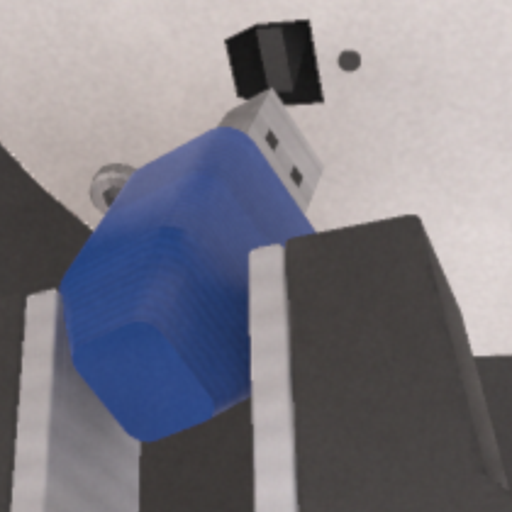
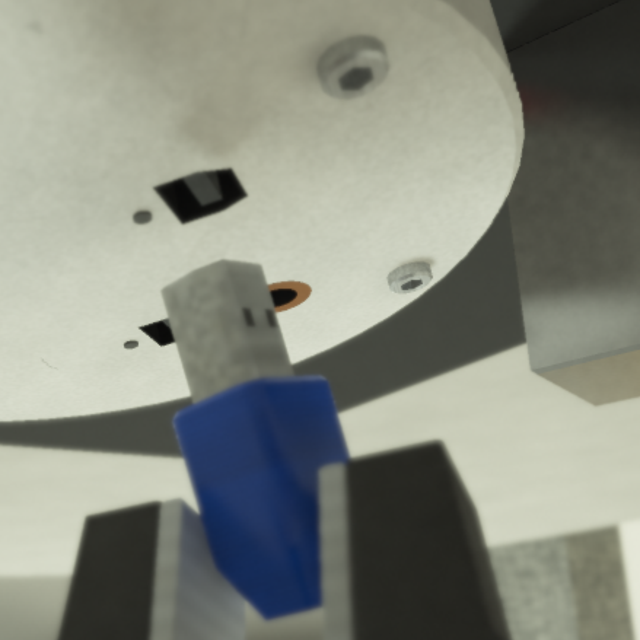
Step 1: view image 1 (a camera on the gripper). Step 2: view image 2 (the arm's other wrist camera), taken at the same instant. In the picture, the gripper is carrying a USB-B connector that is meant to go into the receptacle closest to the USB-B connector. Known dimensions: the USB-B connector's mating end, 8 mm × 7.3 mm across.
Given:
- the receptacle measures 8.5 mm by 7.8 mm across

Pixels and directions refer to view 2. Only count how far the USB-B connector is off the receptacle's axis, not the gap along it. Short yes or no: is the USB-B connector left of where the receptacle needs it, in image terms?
Yes
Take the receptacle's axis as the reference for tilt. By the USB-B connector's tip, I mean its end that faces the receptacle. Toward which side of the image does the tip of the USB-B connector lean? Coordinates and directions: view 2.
Left
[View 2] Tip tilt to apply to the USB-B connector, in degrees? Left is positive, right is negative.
-4°
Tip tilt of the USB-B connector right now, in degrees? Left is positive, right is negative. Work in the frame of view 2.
+4°
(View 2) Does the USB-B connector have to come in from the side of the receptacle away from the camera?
No
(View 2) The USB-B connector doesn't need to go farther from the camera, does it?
Yes, it does.
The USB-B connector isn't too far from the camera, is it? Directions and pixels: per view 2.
No, it isn't.
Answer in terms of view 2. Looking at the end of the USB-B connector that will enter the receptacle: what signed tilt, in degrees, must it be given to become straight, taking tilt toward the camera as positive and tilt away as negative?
-8°
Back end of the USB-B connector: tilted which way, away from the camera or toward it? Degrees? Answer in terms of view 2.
Away from the camera, 8°
